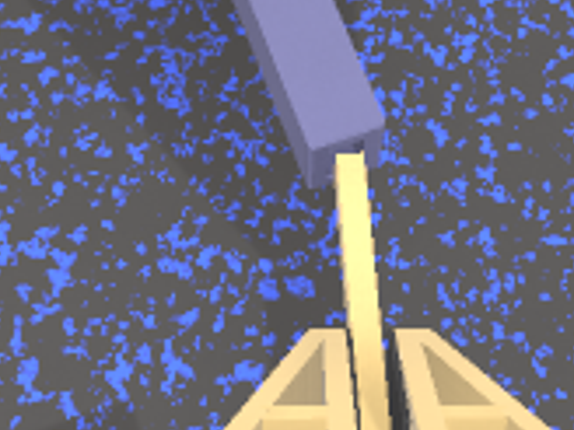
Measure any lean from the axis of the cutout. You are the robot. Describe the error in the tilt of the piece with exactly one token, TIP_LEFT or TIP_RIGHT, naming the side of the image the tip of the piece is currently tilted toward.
TIP_RIGHT
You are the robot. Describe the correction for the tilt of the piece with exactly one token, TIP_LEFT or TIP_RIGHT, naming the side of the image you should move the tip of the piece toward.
TIP_LEFT
